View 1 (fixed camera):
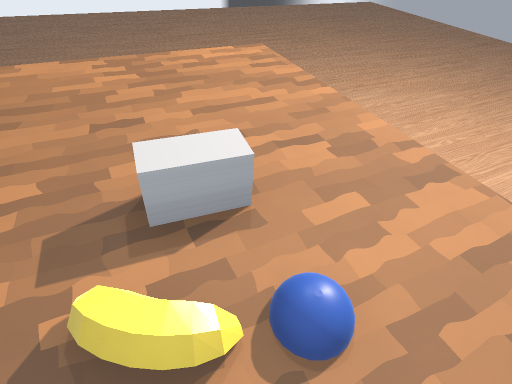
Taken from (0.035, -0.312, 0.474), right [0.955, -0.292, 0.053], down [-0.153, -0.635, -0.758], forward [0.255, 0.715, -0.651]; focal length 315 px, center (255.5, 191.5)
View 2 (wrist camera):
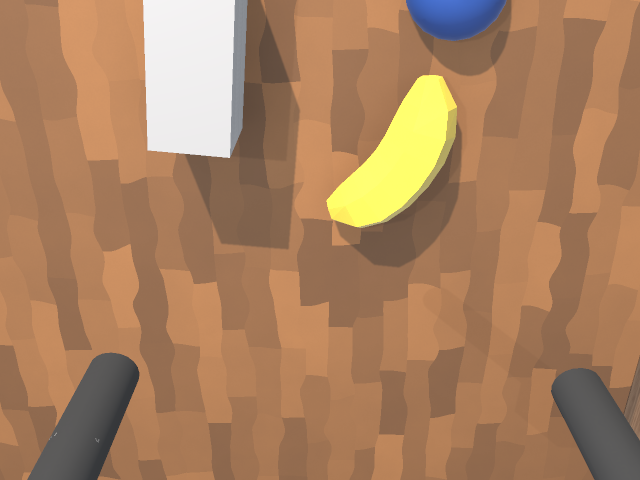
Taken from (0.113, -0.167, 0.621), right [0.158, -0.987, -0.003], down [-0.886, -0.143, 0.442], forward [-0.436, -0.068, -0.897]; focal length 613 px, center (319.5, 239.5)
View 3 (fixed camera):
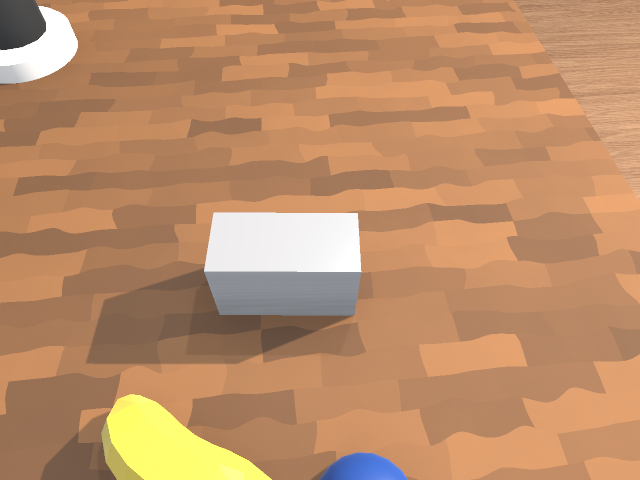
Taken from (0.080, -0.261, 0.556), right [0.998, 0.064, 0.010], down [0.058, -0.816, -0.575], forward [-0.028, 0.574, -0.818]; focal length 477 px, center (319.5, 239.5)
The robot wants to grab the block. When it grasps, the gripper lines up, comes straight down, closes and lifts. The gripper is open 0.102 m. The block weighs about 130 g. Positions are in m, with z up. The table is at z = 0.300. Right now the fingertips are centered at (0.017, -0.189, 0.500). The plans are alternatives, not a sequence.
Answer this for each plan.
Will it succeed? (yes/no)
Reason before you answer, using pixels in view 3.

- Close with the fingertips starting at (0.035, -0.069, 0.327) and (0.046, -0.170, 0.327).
Open fingertips: (264, 194) and (258, 349)
Their height above the table: 0.027 m
Way in: clear.
The fingers overlap it by 0.022 m from their tips.
Width at the pads: 0.037 m
Once gripped, the pads press on it head-on.
Weight: about 130 g
Center of mass: (286, 265), 0.014 m horizontally from the middle of where it's gripped
The pads can hold that.
Answer: yes

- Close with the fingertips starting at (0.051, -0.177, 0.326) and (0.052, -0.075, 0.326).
Open fingertips: (268, 364) and (290, 205)
Their height above the table: 0.026 m
Way in: clear.
The fingers overlap it by 0.024 m from their tips.
Width at the pads: 0.038 m
Once gripped, the pads press on it about 5° from head-on.
Weight: about 130 g
Center of mass: (286, 265), 0.003 m horizontally from the middle of where it's gripped
The pads can hold that.
Answer: yes

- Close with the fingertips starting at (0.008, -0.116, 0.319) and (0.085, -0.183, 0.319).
Open fingertips: (208, 262) and (334, 384)
Their height above the table: 0.019 m
Way in: clear.
The fingers overlap it by 0.030 m from their tips.
They meet a corner or a slope.
That's too steep for friction to hold.
Answer: no

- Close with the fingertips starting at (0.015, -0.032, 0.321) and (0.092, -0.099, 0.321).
Open fingertips: (243, 157) and (353, 244)
Their height above the table: 0.021 m
Way in: a finger hits the block at (355, 218).
Answer: no

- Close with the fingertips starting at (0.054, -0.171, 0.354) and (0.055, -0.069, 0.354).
Open fingertips: (269, 329) and (293, 166)
Their height above the table: 0.054 m
Way in: clear.
Between the pads: nothing. They close 0.005 m short of it.
Answer: no

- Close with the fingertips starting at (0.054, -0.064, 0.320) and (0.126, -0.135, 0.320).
Open fingertips: (294, 198) and (413, 304)
Their height above the table: 0.020 m
Way in: clear.
The fingers overlap it by 0.030 m from their tips.
They meet a corner or a slope.
That's too steep for friction to hold.
Answer: no

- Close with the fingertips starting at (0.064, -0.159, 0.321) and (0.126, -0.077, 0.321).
Open fingertips: (297, 334) and (408, 219)
Their height above the table: 0.021 m
Way in: clear.
The fingers overlap it by 0.028 m from their tips.
They meet a corner or a slope.
That's too steep for friction to hold.
Answer: no

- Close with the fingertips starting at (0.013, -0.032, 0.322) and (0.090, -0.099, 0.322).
Open fingertips: (240, 156) and (350, 243)
Their height above the table: 0.022 m
Way in: a finger hits the block at (356, 227).
Answer: no
